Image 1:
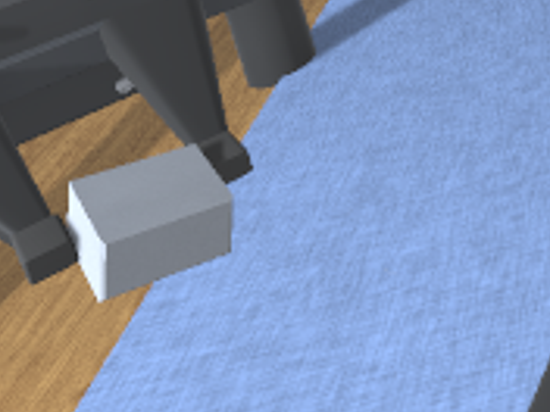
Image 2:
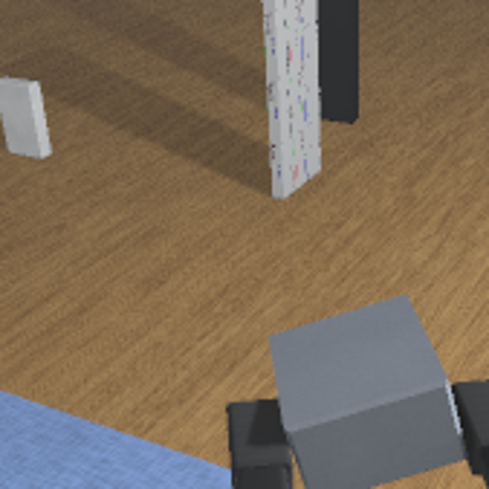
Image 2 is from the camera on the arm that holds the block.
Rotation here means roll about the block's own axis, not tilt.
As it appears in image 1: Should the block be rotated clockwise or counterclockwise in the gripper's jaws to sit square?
counterclockwise
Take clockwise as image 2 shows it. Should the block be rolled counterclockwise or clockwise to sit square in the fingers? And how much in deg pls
14° clockwise
